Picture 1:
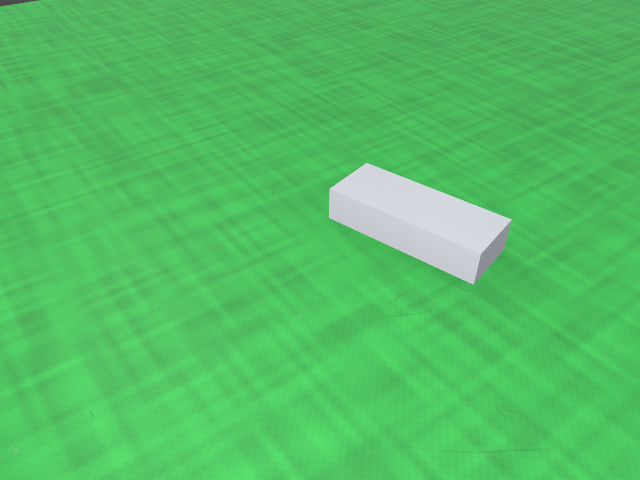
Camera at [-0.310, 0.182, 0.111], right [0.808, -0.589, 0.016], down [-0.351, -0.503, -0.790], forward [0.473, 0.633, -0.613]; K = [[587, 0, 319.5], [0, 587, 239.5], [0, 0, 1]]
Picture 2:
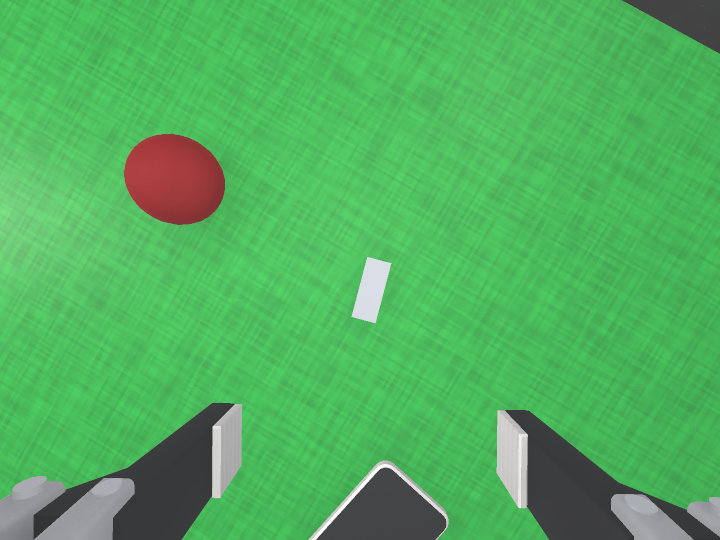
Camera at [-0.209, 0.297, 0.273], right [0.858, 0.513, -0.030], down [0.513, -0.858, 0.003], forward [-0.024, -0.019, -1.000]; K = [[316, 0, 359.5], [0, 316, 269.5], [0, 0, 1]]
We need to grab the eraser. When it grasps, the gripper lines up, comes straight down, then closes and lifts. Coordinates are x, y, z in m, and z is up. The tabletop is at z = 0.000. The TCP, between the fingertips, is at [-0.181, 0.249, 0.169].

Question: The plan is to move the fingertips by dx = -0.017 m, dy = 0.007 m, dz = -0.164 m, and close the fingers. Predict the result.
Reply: It's held firmly, and lifts cleanly.

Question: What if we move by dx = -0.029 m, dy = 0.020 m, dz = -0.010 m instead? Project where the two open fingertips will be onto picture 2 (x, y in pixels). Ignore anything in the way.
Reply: [215, 331] and [444, 334]

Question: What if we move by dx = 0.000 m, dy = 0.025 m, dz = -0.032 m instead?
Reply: [301, 345] and [497, 349]
